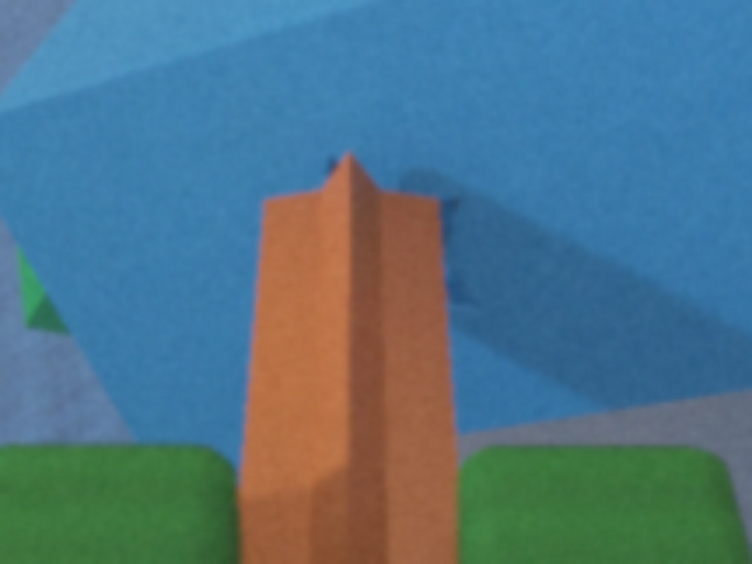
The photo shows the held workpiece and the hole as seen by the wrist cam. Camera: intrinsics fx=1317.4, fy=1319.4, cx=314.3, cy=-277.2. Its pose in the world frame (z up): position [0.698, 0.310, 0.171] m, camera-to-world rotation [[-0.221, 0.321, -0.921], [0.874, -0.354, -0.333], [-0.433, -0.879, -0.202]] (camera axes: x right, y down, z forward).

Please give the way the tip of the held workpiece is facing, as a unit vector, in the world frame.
[-0.98, -0.13, 0.17]
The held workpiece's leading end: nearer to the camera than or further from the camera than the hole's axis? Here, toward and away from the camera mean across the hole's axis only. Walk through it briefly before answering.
Tip at (351, 214), hole at (379, 251)
Gap along the axis ≈ 0.9 mm
Pushed straight in, it lands at (355, 202)
Its miss has a component of 36.7 px nearer to the camera
Scale that way ≈ 14.19 px/mm
Offset = 36.7 / 14.19 = 2.6 mm
Answer: Nearer
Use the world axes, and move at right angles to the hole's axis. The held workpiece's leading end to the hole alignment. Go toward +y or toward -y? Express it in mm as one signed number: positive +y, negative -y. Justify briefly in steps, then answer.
Move to the right ≈ 2.0 mm, along [0.03, 0.76, -0.64]
Move further from the camera ≈ 2.6 mm, along [-0.03, -0.64, -0.76]
y: 2.0 × 0.76 + 2.6 × -0.64 = -0.1 mm
Answer: -0.1
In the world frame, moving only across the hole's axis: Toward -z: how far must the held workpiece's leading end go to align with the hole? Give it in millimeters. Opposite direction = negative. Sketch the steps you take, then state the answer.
Move to the right ≈ 2.0 mm, along [0.03, 0.76, -0.64]
Move further from the camera ≈ 2.6 mm, along [-0.03, -0.64, -0.76]
z: 2.0 × -0.64 + 2.6 × -0.76 = -3.3 mm
Answer: 3.3
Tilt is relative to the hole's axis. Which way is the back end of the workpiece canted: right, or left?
It's canted right.
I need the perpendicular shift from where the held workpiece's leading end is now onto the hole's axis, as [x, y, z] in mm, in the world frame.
[0.0, -0.1, -3.3]
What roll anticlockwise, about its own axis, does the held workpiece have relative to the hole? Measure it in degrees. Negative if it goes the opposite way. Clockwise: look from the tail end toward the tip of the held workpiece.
-25
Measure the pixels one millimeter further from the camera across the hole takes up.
14.0
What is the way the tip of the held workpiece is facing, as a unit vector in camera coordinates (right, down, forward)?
[0.03, -0.41, 0.91]
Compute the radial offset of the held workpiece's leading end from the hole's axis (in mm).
3.3
